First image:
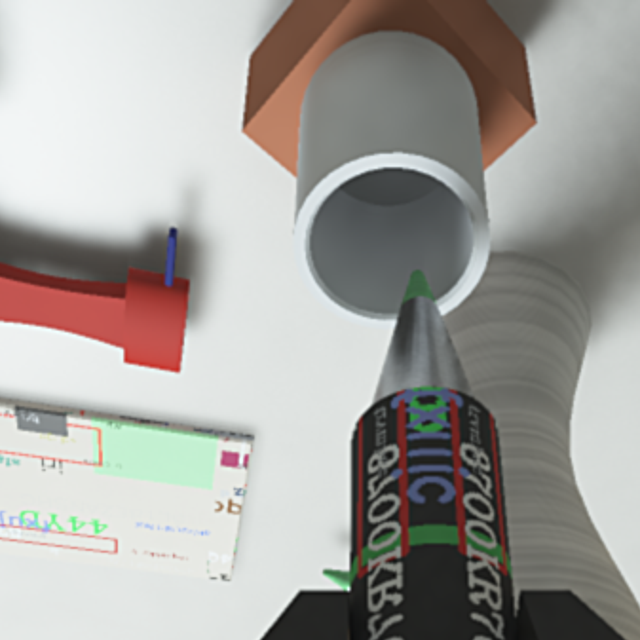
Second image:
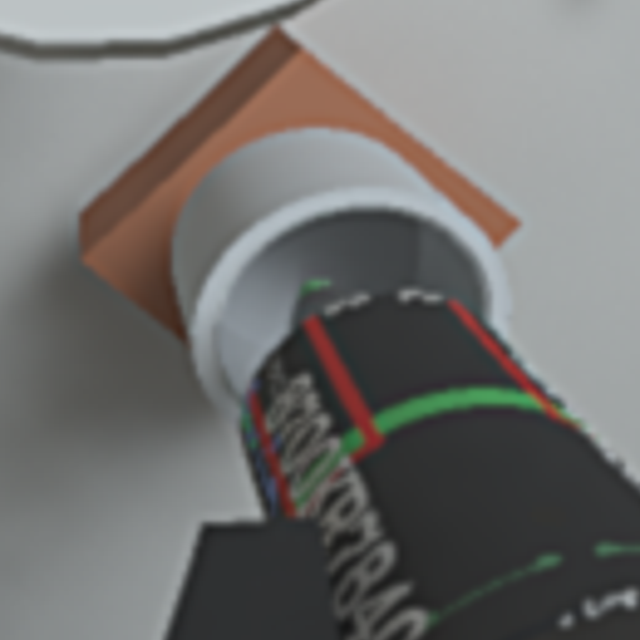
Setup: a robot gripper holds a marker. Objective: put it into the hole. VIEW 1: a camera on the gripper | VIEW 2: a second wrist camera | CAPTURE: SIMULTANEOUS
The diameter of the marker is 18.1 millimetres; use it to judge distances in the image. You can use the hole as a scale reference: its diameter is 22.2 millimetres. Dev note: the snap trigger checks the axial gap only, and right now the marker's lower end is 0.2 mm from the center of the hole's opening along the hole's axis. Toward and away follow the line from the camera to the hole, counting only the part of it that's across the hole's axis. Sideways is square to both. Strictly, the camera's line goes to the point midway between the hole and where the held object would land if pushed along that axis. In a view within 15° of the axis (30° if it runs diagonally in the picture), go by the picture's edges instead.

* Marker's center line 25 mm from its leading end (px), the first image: (423, 407)
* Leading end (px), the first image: (417, 275)
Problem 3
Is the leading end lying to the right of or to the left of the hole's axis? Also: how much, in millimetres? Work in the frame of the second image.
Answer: 1.5 mm left
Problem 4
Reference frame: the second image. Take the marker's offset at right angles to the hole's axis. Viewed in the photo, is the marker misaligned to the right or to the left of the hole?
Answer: Left
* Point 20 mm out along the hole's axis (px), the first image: (393, 353)
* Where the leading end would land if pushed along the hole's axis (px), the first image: (417, 274)
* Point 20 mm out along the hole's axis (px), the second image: (402, 405)
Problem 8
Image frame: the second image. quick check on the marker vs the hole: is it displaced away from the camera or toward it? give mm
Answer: toward the camera, 5.2 mm
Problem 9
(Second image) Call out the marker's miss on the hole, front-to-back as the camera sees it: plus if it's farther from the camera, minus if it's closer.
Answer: -5.2 mm
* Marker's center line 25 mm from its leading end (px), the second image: (365, 385)
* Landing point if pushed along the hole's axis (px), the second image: (311, 289)
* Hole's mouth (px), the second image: (354, 328)
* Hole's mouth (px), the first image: (391, 249)
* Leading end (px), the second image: (311, 290)
